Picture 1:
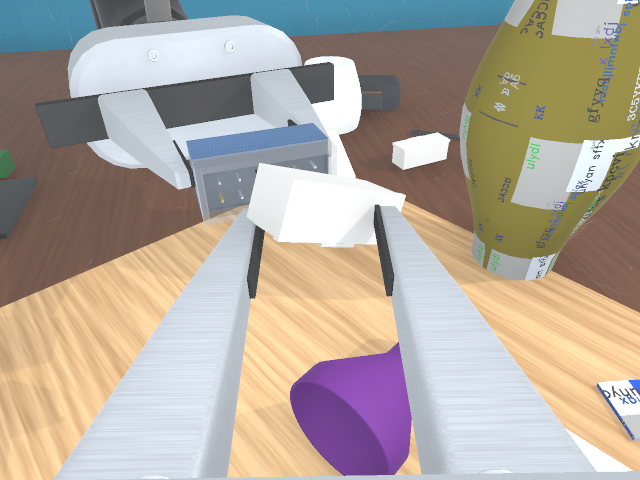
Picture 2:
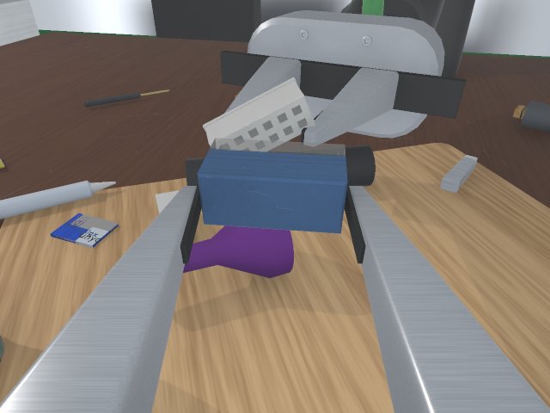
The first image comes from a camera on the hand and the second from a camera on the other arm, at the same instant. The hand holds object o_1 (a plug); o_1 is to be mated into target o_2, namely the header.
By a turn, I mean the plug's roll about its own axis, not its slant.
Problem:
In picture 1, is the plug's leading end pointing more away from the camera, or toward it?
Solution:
away

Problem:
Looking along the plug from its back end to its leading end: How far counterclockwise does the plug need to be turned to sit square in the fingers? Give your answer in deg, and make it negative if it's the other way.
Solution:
20.9

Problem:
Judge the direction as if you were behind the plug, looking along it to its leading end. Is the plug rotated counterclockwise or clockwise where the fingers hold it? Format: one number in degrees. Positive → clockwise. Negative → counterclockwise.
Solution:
20.9
